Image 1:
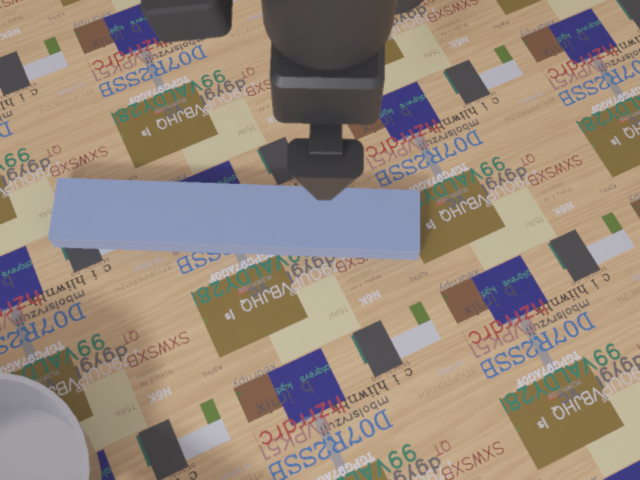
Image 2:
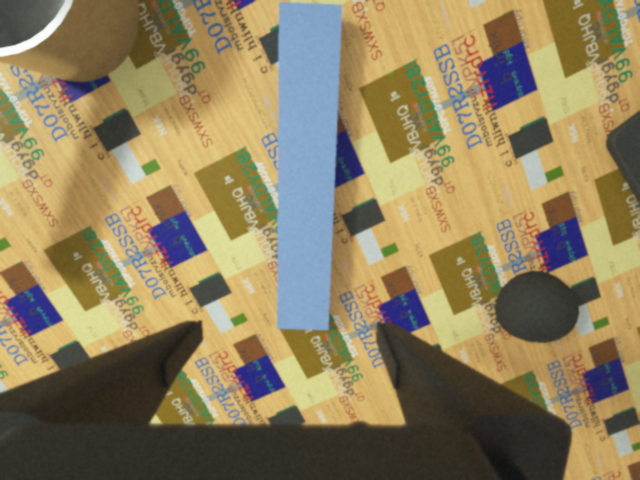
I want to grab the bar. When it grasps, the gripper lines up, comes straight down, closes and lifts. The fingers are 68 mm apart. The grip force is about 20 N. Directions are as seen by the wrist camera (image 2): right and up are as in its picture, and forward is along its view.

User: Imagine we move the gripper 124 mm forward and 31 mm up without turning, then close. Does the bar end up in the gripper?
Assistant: Yes.

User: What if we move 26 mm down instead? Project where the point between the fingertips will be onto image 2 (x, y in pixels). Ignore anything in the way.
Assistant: (289, 395)

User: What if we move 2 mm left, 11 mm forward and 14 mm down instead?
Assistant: (288, 355)
